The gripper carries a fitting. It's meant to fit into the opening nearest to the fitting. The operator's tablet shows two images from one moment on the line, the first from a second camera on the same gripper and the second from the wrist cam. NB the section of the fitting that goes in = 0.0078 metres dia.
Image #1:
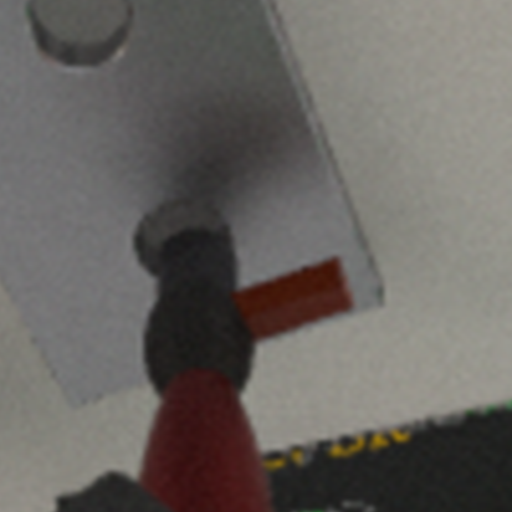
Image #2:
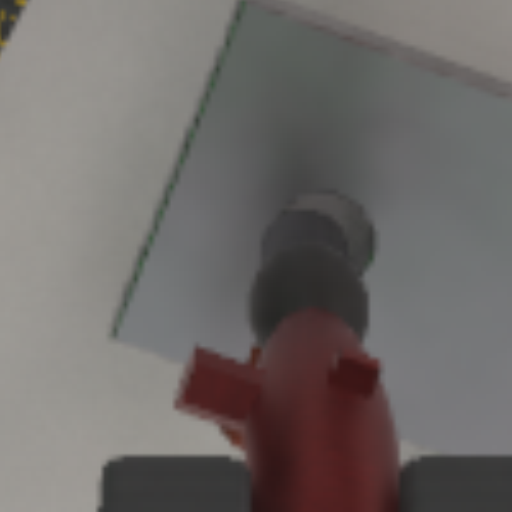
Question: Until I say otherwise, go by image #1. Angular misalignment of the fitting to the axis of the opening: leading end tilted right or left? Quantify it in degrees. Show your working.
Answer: Leading end at [196, 260]
30 mm back along its center line: [201, 457]
If it were straight, that would be at [198, 459]
The difference has a component of 2.8 px right
At about 11.87 px/mm, that's 2.8 / 11.87 = 0.2 mm
Its tail end leans asin(0.2 / 30) = 0° that way
=> 0°
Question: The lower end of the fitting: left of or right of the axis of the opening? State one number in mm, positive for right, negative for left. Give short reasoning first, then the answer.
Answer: Leading end at [196, 260], opening at [182, 242]
Gap along the axis ≈ 1.2 mm
Pushed straight in, it lands at [196, 253]
Its miss has a component of 13.5 px right
Scale that way ≈ 10.32 px/mm
Offset = 13.5 / 10.32 = 1.3 mm
=> 1.3
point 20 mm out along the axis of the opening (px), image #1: [183, 368]
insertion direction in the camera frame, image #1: [0.04, -0.70, 0.71]
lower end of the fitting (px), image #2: [303, 248]
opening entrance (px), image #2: [323, 242]
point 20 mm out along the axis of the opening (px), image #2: [332, 326]
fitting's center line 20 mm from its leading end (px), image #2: [310, 336]
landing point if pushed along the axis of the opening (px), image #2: [303, 243]
